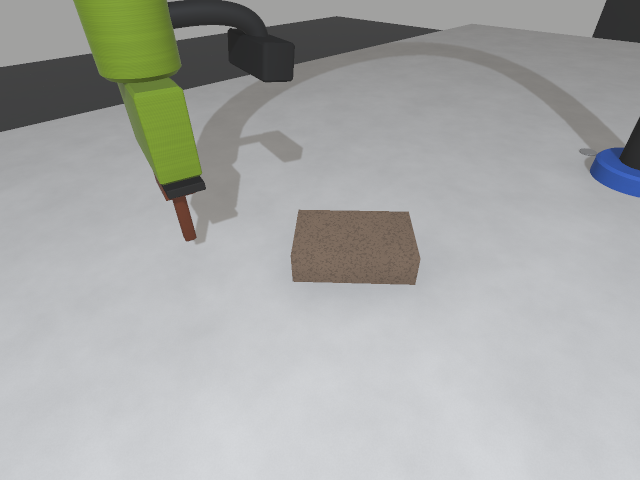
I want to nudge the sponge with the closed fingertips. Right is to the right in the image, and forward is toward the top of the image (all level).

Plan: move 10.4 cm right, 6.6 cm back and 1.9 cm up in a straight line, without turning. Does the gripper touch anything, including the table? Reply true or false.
false
